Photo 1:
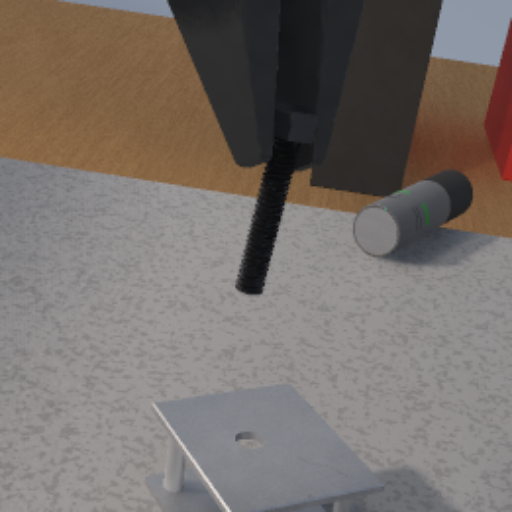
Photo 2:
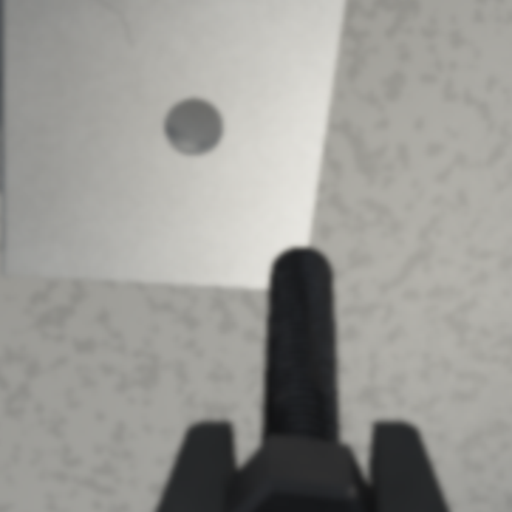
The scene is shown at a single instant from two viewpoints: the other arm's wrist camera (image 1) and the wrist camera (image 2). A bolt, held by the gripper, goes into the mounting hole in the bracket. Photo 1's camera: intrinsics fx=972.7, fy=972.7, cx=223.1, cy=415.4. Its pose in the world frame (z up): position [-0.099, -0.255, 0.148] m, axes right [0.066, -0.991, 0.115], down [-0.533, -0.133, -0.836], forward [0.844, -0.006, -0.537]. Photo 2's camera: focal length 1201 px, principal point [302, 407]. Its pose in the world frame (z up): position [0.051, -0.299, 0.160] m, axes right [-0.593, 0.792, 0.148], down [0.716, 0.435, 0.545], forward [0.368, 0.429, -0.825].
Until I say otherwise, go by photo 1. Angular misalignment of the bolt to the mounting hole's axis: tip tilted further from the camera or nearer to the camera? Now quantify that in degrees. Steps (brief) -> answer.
If it were straight, the bolt would be seen about 65° from end-on
It's seen about 71° from end-on
Its tail end leans 71 - 65 = 6° further from the camera, so its tip points nearer to the camera
Answer: nearer, 6°
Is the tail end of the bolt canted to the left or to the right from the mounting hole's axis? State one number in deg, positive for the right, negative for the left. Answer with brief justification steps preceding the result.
Tip at [248, 290]
30 mm back along its center line: [285, 144]
If it were straight, that would be at [269, 145]
The difference has a component of 15.9 px to the right
At about 5.3 px/mm, that's 15.9 / 5.3 = 3.0 mm
Its tail end leans asin(3.0 / 30) = 6° that way, so its tip points to the left
Answer: 6
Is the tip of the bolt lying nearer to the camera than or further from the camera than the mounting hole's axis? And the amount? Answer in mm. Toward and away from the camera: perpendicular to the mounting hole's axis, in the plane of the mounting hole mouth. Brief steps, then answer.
Photo 1: tip at [248, 290], mounting hole at [250, 440]
Photo 2: tip at [301, 272], mounting hole at [193, 127]
Let g be the gap along the axis, d the offset away from photo 1's camera, and s the offset to the right in photo 1
s ≈ -5.2 mm
In photo 1 it looks 30.1 mm out along the axis: 0.83 g + 0.55 d + 0.01 s = 30.1
In photo 2 it looks 6.9 mm across the axis (right is positive): -0.73 d - 0.68 s = 6.9
Solving: g = 39.4 mm, d = -4.6 mm
Answer: nearer, 4.6 mm
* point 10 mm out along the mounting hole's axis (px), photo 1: [256, 403]
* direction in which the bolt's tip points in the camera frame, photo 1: [-0.22, 0.87, 0.44]
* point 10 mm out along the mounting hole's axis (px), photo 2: [200, 159]
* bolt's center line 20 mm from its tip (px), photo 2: [300, 397]
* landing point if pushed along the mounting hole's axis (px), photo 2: [252, 121]
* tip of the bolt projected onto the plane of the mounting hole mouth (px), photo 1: [226, 447]
